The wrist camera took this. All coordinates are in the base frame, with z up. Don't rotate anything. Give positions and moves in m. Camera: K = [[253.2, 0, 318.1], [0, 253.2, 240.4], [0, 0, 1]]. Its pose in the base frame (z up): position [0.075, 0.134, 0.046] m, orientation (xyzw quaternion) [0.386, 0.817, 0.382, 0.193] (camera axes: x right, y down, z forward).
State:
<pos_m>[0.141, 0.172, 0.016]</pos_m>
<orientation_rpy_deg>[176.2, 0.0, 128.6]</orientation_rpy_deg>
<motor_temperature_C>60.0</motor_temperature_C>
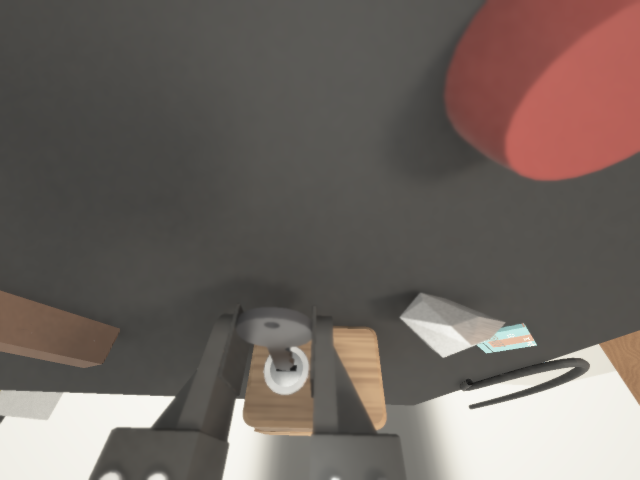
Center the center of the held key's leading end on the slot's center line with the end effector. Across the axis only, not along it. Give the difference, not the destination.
[0.001, -0.001, -0.002]
